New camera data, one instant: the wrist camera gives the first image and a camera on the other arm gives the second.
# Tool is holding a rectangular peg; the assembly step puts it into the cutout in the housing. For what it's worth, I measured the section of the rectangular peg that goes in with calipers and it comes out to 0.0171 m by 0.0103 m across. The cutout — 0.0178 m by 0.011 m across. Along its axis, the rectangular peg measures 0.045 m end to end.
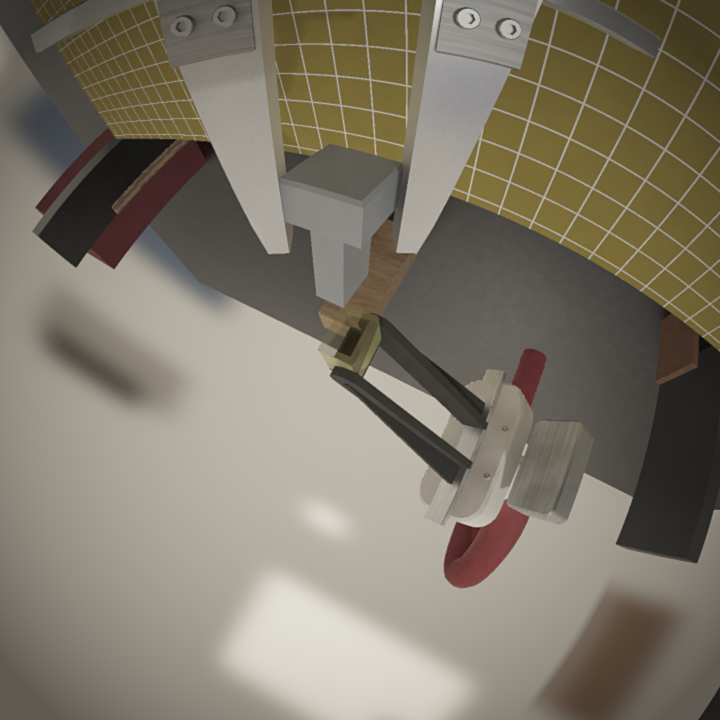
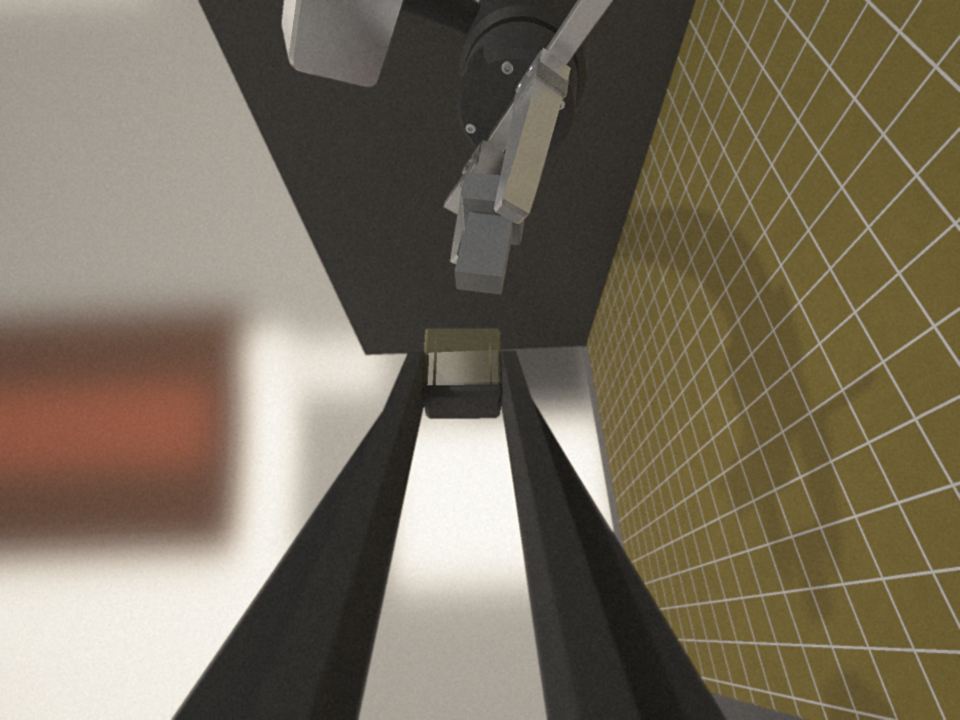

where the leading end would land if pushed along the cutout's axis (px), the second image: (479, 344)
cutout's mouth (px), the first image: (348, 333)
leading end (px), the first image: (342, 284)
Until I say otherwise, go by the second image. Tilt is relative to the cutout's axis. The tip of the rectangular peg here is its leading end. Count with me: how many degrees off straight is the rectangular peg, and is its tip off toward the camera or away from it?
5.0 degrees, away from the camera.
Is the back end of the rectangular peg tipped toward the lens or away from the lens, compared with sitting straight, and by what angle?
Toward the lens, 5.0°
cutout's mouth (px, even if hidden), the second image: (463, 344)
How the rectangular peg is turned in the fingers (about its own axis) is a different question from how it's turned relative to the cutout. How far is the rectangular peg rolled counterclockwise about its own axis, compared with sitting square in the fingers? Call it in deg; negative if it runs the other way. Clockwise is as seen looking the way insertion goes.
-30.4
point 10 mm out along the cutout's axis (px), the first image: (344, 321)
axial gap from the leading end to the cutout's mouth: 27.6 mm
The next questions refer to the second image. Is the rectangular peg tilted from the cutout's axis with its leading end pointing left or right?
left
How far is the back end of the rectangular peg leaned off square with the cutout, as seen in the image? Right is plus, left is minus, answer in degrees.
10.4°
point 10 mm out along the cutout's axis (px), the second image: (463, 320)
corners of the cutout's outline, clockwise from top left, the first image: (346, 311), (369, 319), (350, 356), (326, 346)
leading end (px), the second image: (478, 283)
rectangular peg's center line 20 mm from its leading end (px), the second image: (487, 242)
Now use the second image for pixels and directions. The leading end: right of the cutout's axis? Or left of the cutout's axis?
right
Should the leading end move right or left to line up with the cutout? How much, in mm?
5.5 mm left
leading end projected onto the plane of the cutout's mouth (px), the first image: (353, 321)
